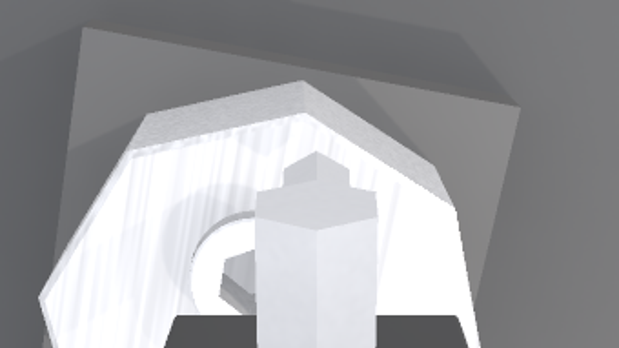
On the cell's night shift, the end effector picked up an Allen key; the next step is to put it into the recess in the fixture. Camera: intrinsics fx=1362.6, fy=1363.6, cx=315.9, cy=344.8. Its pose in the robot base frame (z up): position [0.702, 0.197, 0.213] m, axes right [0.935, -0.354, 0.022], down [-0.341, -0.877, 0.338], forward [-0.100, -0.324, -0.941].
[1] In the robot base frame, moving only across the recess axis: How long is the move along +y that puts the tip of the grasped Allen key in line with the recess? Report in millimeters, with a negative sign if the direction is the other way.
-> -10.0
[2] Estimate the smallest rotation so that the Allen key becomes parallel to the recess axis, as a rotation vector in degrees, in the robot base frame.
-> [-6, 4, 0]
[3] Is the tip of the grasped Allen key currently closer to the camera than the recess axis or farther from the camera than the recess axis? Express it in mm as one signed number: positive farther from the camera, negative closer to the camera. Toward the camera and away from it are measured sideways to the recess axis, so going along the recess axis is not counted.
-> -13.8
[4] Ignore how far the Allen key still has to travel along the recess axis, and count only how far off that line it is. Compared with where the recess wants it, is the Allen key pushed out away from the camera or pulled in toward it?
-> Pulled in
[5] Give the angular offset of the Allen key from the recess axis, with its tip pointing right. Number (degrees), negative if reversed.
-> 1
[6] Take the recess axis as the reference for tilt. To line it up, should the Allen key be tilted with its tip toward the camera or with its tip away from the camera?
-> Tilt it 7° with its tip away from the camera.
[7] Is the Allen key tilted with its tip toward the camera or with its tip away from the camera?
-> It's tilted 7° with its tip toward the camera.
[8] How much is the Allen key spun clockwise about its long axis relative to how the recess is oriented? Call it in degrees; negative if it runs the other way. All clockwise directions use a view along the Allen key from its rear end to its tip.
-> -11
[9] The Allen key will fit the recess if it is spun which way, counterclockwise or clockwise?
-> clockwise
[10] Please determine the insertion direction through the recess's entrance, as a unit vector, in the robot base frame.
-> [0.00, 0.00, -1.00]
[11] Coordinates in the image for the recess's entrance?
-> (255, 283)
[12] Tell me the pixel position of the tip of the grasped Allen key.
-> (316, 185)
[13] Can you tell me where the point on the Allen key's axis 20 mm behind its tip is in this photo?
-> (316, 246)
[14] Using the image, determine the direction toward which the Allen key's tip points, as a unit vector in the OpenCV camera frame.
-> [0.00, -0.45, 0.89]
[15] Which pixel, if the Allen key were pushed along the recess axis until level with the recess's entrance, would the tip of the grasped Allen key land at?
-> (315, 180)
